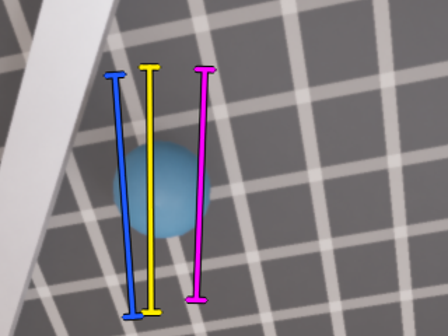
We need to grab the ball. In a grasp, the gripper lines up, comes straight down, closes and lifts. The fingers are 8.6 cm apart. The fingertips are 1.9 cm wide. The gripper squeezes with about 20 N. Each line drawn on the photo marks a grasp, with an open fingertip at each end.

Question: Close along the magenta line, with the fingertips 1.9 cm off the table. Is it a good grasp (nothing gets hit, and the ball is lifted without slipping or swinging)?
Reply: Yes
